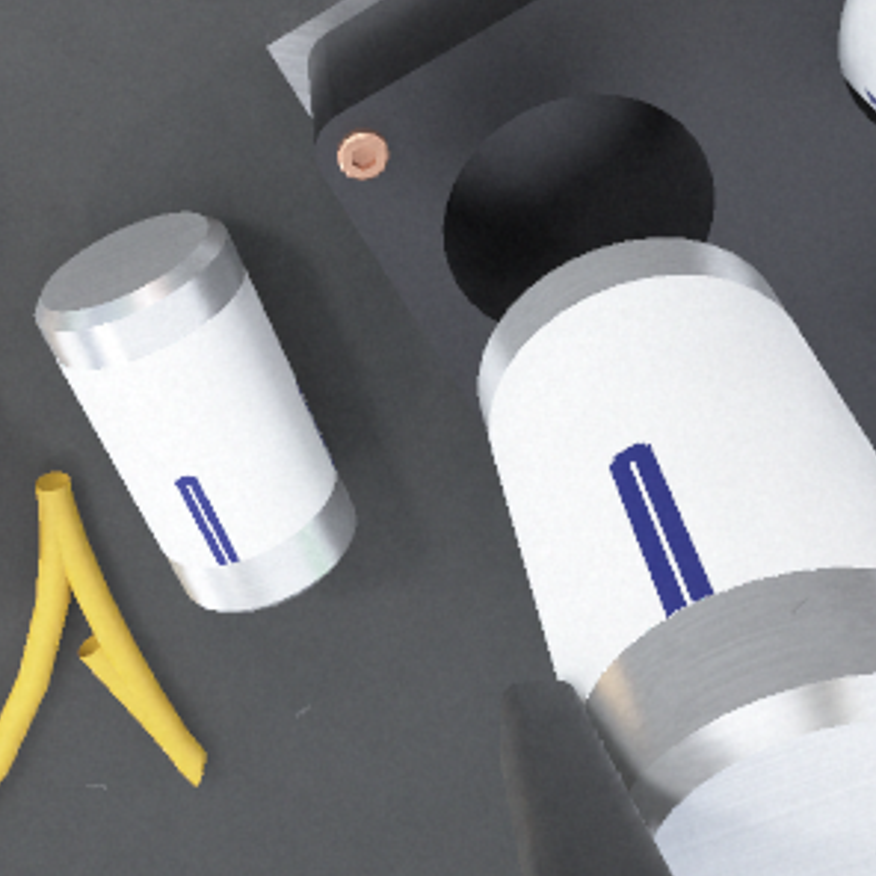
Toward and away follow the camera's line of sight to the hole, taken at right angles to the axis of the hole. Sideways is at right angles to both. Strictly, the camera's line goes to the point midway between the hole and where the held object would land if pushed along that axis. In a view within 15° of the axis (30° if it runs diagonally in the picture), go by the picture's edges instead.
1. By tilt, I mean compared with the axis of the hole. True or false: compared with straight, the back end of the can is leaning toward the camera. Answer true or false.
false
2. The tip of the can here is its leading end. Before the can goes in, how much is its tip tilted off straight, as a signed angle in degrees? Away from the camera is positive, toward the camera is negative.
-5°
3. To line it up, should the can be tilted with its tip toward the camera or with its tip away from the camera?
Tilt it 5° with its tip away from the camera.
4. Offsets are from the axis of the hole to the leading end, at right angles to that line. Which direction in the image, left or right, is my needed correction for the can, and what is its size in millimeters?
Right, 1 mm
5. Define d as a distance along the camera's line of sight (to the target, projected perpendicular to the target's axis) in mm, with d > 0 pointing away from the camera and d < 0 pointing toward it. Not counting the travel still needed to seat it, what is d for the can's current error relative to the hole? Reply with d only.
-2
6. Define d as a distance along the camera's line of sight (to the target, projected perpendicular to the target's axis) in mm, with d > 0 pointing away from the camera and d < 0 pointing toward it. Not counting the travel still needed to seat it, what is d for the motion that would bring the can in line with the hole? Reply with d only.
2
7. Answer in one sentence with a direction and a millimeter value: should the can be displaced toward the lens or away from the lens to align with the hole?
It should be displaced 2 mm away from the lens.
